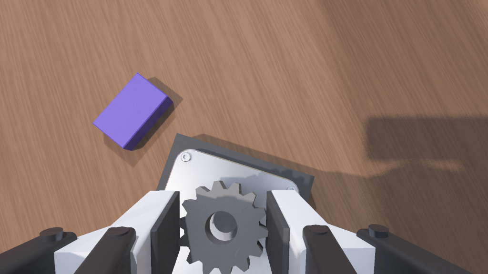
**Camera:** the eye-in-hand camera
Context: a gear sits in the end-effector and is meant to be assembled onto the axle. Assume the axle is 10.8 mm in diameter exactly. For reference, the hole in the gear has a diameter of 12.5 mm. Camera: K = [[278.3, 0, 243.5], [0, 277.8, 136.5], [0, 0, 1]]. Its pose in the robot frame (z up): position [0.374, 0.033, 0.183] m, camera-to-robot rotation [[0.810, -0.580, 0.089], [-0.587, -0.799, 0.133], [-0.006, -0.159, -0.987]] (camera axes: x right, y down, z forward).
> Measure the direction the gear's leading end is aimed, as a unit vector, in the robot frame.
[0.07, -0.05, -1.00]
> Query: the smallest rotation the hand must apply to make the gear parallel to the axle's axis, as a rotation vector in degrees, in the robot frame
[3, 4, 0]
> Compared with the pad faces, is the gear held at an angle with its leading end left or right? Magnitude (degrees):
9° right
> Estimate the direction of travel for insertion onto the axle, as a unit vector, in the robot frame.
[0.00, 0.00, -1.00]
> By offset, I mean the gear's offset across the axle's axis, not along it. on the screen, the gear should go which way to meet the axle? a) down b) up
b
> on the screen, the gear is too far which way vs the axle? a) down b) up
a
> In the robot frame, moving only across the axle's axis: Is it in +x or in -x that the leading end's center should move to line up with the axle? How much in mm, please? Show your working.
Move right ≈ -0.1 mm, along [0.81, -0.59, 0.00]
Move down in the image ≈ -0.8 mm, along [-0.59, -0.81, 0.00]
x: -0.1 × 0.81 + -0.8 × -0.59 = 0.4 mm
So: 0.4 mm +x
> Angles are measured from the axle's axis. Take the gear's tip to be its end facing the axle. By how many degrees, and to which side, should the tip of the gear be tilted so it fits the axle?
5° to the left
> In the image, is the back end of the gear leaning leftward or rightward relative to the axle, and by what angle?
Leftward, 5°
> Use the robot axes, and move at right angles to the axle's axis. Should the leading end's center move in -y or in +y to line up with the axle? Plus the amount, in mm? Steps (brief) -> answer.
Move right ≈ -0.1 mm, along [0.81, -0.59, 0.00]
Move down in the image ≈ -0.8 mm, along [-0.59, -0.81, 0.00]
y: -0.1 × -0.59 + -0.8 × -0.81 = 0.7 mm
So: 0.7 mm +y
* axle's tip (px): (225, 220)
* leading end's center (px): (224, 224)
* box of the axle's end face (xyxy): [213, 207, 238, 232]
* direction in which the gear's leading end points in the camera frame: [0.10, 0.16, 0.98]
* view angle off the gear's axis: 12°
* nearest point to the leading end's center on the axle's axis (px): (224, 222)
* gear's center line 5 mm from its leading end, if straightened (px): (223, 226)
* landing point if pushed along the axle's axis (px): (226, 221)
